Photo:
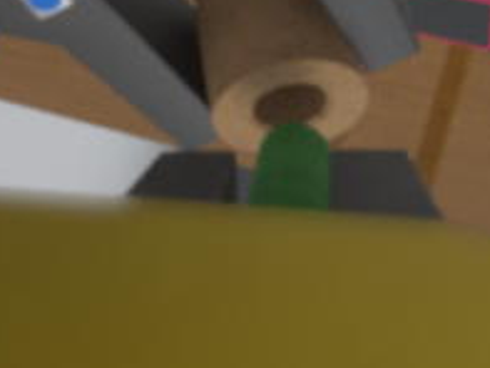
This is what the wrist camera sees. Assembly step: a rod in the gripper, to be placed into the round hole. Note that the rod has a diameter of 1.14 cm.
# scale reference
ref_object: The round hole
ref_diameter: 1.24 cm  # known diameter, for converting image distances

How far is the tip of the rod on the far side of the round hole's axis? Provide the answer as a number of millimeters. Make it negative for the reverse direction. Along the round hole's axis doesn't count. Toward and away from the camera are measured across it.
-1
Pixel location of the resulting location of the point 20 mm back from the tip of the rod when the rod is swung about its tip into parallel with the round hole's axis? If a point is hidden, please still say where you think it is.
(319, 268)
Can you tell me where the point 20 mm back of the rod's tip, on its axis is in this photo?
(289, 204)
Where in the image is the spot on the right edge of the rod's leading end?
(324, 149)
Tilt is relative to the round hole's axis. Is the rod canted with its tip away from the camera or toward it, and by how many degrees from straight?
Tip away from the camera, 40°
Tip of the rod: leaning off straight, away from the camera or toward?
Away
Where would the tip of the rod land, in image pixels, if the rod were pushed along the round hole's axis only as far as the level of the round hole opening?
(284, 108)
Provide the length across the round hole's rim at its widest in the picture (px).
76 px
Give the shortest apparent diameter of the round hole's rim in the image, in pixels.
42 px
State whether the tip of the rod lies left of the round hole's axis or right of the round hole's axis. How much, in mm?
Left, 1 mm
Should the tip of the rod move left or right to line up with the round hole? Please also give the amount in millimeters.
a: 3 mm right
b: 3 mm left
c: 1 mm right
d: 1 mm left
c
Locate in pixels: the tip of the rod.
(294, 154)
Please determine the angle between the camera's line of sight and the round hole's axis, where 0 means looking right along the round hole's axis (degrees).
56°
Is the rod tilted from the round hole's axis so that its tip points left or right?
Right
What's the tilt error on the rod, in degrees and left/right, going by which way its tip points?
6° right
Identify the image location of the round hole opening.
(291, 109)
